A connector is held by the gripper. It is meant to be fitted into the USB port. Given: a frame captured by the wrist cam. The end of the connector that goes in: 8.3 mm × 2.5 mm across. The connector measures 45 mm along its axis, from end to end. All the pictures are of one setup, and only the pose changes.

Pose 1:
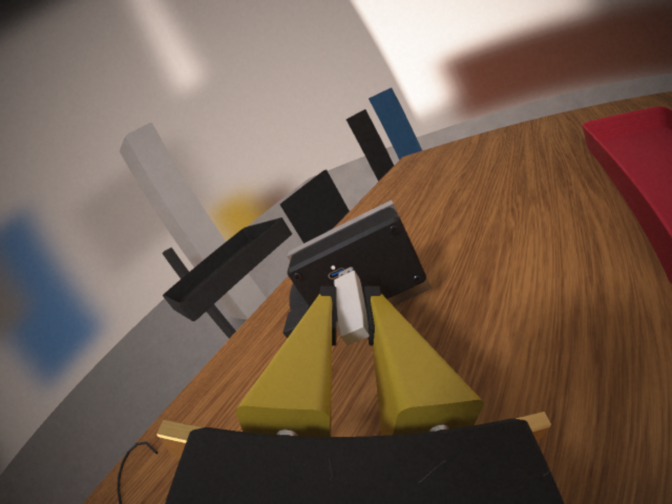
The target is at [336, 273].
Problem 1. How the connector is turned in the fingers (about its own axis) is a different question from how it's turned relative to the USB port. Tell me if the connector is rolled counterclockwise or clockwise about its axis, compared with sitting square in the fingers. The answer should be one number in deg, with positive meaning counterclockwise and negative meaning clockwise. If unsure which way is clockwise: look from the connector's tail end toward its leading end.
29
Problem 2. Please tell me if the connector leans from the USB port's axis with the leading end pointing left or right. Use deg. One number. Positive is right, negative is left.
-3
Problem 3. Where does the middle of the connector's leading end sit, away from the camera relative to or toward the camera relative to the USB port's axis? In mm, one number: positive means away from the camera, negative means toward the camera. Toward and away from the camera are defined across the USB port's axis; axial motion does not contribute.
-8.9
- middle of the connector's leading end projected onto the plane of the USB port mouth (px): [345, 258]

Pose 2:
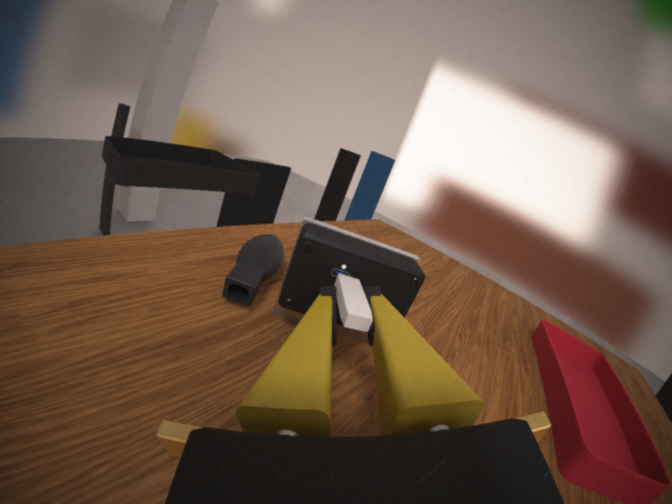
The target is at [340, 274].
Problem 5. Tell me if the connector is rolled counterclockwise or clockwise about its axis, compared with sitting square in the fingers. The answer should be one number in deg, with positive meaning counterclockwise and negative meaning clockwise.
-18
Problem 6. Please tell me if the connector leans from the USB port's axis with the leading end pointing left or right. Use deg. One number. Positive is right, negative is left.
-4
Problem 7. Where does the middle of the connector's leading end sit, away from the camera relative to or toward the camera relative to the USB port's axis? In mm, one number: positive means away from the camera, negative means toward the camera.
0.9
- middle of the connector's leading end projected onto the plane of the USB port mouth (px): [344, 275]

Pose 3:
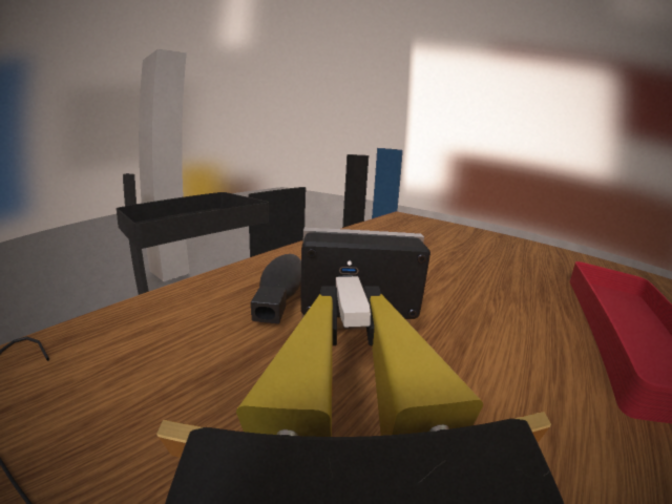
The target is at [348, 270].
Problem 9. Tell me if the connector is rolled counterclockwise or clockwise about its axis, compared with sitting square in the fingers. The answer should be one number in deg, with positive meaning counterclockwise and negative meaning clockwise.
0
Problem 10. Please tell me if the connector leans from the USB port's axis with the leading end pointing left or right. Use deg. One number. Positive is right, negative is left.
-4
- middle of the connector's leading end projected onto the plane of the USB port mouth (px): [345, 270]

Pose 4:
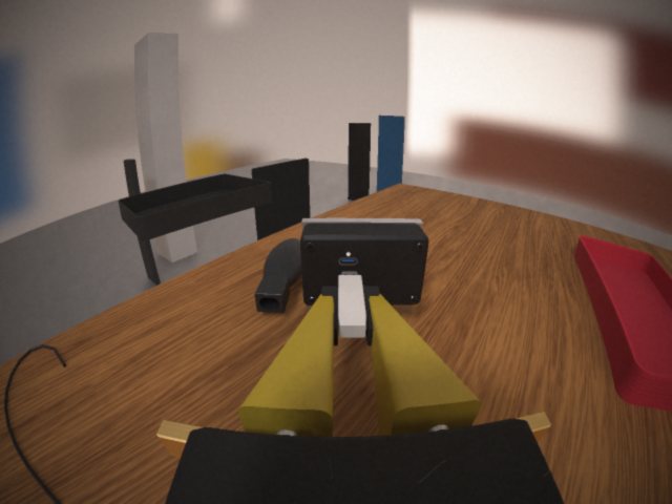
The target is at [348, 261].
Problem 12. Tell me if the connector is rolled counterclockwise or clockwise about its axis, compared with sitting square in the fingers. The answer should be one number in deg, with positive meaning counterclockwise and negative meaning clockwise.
0
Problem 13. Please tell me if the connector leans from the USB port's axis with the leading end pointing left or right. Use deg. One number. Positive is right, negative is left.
1
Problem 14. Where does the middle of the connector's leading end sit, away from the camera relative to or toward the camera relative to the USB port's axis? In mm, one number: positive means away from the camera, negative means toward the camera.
0.1
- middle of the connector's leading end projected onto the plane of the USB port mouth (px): [348, 261]

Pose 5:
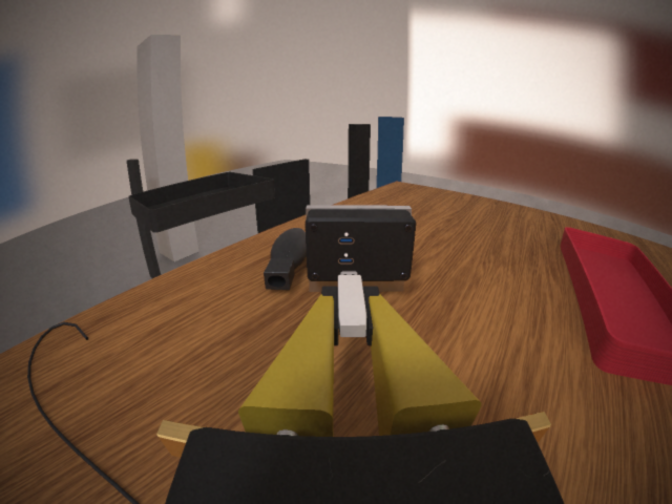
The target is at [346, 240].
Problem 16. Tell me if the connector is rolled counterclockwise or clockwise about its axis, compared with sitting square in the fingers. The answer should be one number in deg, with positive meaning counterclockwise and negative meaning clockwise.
0
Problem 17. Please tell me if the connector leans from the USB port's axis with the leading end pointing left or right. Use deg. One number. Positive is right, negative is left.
0
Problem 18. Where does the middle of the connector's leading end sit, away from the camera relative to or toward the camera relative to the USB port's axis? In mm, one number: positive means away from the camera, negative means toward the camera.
0.0
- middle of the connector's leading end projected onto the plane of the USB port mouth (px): [346, 240]

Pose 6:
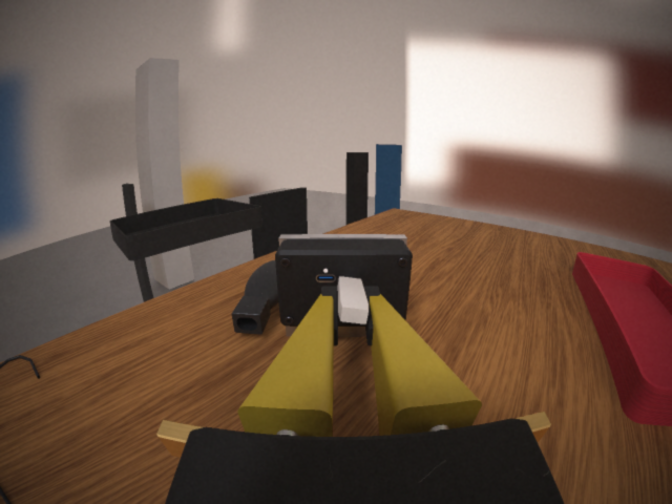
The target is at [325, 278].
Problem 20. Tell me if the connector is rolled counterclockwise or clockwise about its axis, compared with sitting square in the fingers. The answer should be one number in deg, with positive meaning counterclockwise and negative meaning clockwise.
-8
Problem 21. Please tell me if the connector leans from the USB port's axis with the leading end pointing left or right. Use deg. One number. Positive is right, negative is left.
0
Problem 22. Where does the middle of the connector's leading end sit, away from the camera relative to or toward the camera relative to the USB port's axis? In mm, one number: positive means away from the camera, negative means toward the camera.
0.7
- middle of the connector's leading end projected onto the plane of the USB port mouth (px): [348, 279]

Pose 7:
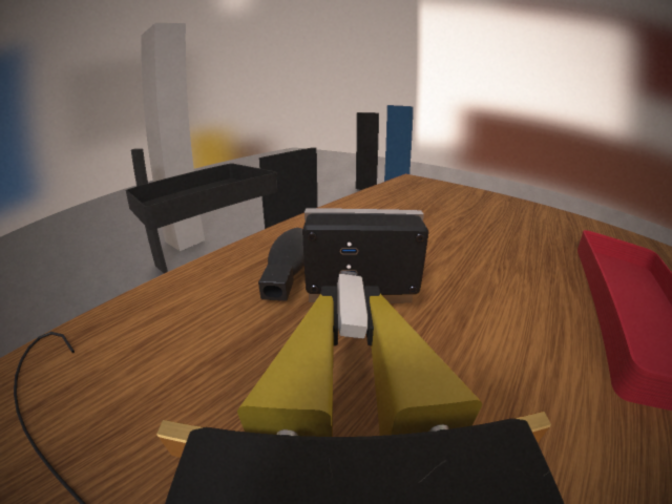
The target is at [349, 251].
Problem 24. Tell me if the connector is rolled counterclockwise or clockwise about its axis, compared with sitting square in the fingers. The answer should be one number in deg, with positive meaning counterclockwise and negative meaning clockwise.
-9
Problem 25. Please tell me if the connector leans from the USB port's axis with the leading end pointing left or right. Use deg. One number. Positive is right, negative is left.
-2
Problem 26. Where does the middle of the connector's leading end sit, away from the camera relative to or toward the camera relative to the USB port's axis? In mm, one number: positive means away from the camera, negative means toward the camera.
2.7
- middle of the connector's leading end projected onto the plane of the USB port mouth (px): [348, 255]

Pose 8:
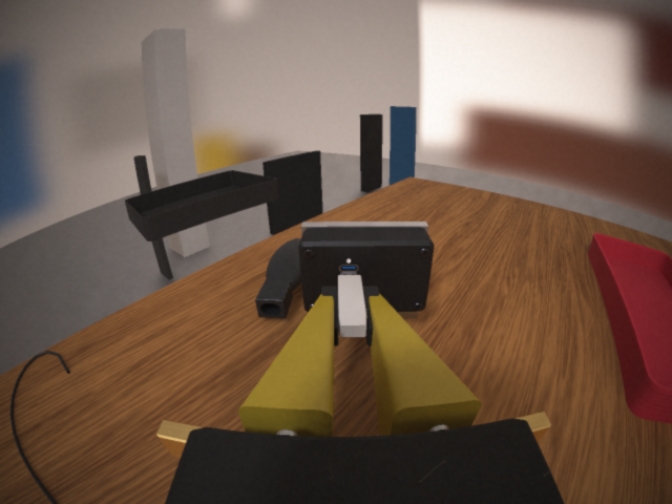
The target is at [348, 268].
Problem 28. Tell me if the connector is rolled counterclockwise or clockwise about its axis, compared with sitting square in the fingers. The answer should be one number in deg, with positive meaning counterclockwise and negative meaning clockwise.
0
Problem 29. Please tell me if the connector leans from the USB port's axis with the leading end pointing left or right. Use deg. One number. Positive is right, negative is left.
-2
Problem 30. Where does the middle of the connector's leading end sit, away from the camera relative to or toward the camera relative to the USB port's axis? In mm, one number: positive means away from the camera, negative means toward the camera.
0.1
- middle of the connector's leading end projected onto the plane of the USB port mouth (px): [348, 268]
